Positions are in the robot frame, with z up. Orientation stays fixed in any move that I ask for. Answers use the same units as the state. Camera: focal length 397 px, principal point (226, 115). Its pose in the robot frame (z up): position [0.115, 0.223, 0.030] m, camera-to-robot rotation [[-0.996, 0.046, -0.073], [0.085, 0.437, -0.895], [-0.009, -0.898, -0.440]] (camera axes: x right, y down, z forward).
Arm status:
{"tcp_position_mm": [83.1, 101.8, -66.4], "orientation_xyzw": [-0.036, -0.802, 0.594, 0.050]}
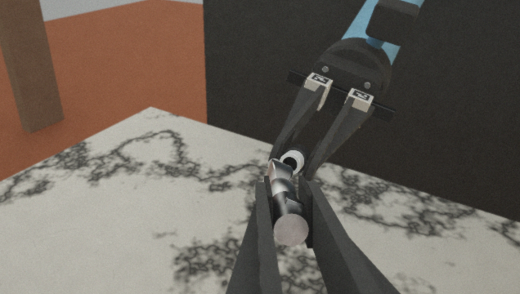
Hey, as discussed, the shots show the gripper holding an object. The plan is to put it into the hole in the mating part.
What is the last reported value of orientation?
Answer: [-0.036, -0.802, 0.594, 0.050]
